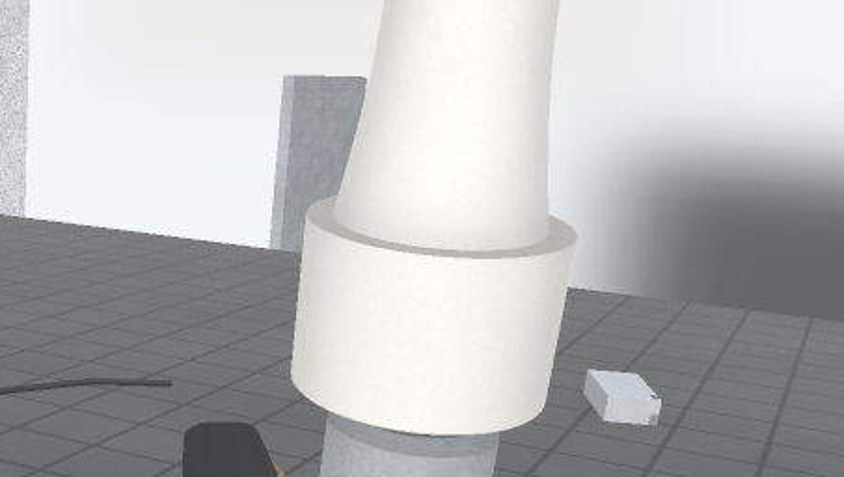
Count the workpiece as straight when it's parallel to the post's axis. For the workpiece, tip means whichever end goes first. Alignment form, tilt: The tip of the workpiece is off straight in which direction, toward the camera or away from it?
The tip is off straight by 2.5° away from the camera.

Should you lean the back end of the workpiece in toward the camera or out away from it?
away

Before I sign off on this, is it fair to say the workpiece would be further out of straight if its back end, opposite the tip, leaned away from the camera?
No

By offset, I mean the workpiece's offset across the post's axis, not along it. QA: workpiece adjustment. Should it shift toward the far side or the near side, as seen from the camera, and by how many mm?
Far side, 2.2 mm

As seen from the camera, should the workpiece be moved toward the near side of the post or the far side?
far

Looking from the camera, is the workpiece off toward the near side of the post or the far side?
Near side
